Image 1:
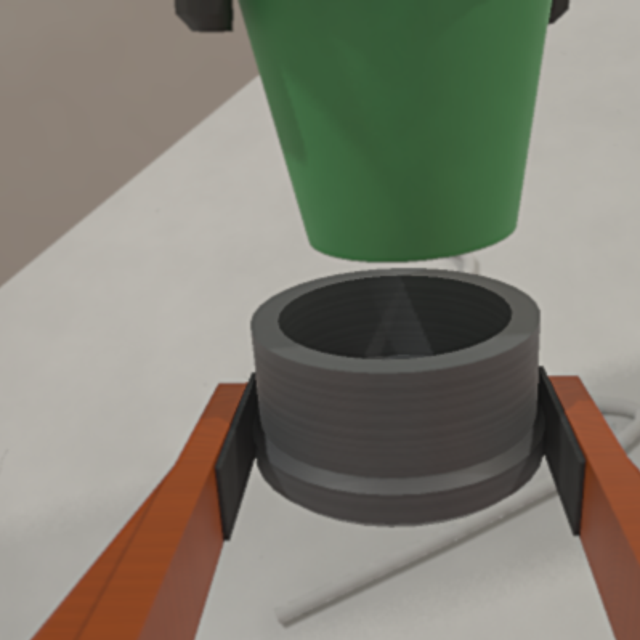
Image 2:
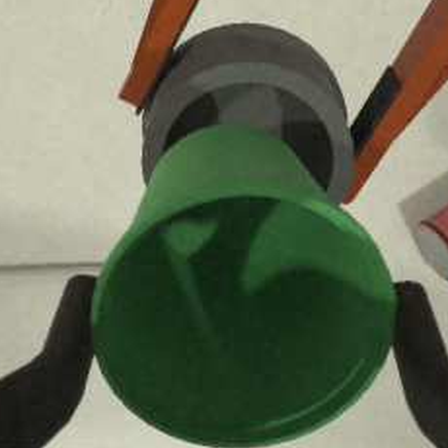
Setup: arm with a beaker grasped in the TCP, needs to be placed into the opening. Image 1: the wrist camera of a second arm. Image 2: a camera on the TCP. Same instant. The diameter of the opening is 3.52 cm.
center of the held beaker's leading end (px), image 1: (411, 228)
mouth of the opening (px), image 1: (394, 312)
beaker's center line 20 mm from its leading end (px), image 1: (401, 87)
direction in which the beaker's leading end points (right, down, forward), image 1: [0.09, 0.89, 0.45]
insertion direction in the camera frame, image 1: [0.04, 0.90, 0.43]
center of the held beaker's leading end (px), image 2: (228, 198)
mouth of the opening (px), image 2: (247, 162)
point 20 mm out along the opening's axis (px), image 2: (252, 213)
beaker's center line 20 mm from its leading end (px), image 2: (236, 259)
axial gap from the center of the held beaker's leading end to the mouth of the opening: 11.8 mm
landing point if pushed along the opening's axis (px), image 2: (227, 169)
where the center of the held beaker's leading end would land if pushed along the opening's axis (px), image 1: (413, 304)
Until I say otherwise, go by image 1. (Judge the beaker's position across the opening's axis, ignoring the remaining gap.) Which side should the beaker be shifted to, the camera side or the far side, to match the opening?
The camera side, 3.3 mm.
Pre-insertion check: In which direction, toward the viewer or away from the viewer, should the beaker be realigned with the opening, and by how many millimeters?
Toward the viewer, 3.3 mm
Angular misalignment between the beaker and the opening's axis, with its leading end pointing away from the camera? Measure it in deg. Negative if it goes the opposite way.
+1
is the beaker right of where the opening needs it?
yes
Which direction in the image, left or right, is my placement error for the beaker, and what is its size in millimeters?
Right, 2.9 mm
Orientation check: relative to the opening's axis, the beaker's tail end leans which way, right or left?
left
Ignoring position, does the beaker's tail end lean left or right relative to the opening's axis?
left
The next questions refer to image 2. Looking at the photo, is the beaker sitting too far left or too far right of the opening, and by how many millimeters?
Too far left, 4.2 mm
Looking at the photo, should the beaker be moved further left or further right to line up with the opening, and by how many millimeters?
Further right, 4.2 mm
